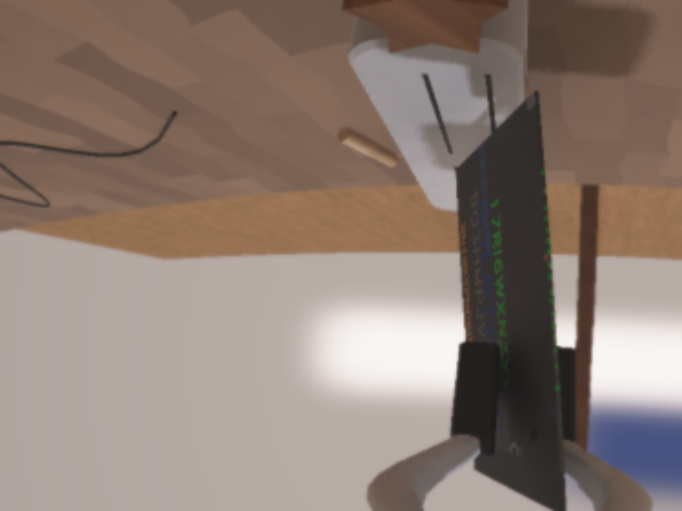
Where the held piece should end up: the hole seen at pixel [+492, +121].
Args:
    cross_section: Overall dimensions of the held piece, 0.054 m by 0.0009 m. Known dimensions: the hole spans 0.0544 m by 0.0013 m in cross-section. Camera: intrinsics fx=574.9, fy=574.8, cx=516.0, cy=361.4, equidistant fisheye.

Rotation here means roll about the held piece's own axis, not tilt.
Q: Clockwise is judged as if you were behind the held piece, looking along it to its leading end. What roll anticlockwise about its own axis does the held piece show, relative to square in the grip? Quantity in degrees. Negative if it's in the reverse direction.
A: -23
